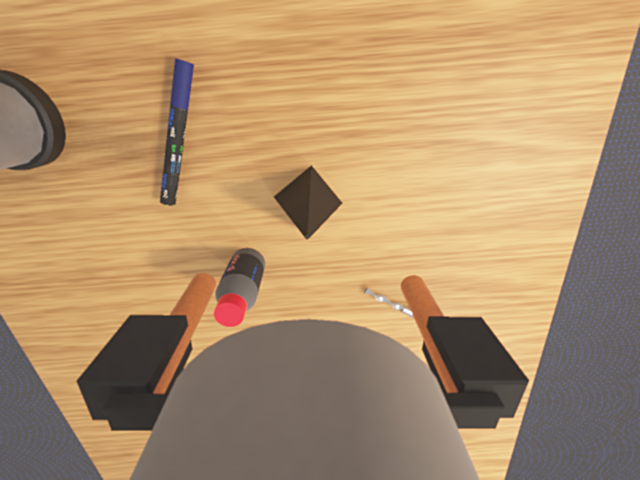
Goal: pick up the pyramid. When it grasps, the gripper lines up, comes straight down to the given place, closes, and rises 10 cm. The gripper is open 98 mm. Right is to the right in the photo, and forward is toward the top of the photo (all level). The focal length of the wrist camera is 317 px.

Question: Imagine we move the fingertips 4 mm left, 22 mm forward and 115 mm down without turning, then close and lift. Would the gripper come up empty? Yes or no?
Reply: Yes

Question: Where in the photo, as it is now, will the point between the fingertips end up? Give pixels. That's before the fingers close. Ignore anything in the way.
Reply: [304, 185]

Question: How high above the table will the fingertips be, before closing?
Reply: 79 mm

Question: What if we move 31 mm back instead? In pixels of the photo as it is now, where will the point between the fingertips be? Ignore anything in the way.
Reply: [310, 328]

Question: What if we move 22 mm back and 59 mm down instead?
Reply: [310, 265]

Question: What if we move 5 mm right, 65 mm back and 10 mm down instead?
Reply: [317, 359]

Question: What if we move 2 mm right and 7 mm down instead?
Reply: [313, 276]
